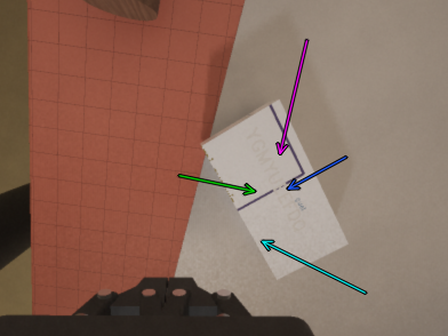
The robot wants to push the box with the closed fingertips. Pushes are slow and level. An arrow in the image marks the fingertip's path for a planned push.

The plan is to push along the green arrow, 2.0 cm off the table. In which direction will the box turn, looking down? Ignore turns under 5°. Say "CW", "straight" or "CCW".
CW
